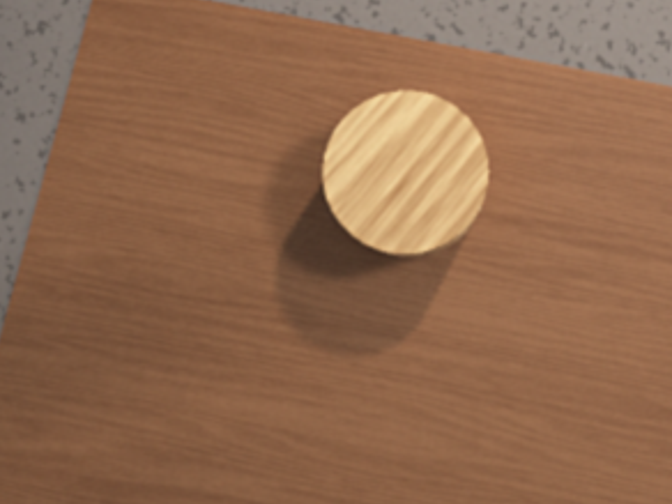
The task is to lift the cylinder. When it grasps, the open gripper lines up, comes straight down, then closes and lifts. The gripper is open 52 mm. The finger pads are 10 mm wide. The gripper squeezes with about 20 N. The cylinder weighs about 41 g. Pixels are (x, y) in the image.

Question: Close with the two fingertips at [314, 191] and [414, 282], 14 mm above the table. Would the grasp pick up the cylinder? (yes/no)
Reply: no
